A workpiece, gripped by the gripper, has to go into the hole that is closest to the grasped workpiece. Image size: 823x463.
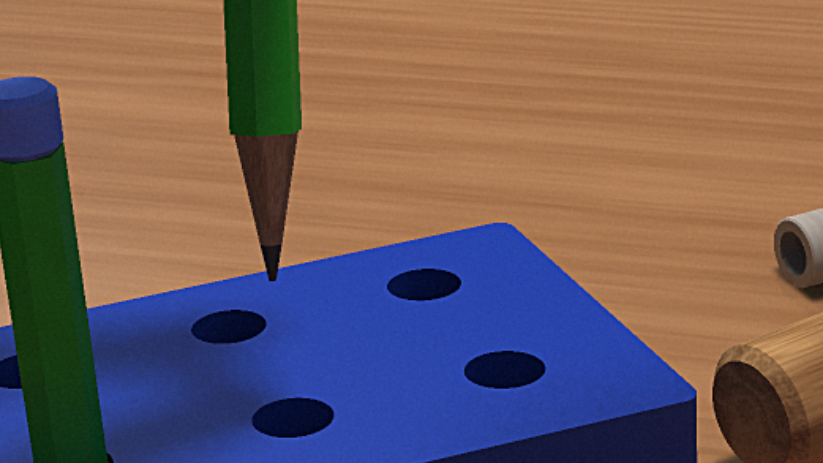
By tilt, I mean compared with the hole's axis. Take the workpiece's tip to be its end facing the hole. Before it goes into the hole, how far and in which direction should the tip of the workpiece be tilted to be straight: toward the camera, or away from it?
14.2° away from the camera
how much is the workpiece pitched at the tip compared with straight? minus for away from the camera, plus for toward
+14.2°
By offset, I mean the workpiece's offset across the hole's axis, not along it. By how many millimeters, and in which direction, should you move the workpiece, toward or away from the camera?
1.3 mm toward the camera
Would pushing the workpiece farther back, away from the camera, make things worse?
Yes
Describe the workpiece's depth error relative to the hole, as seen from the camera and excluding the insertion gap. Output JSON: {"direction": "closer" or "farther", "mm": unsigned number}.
{"direction": "farther", "mm": 1.3}
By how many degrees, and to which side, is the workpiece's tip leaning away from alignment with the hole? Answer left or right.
2.8 degrees, left
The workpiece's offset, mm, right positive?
-1.0 mm
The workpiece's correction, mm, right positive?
1.0 mm
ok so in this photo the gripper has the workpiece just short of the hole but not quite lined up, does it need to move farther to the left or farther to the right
farther to the right
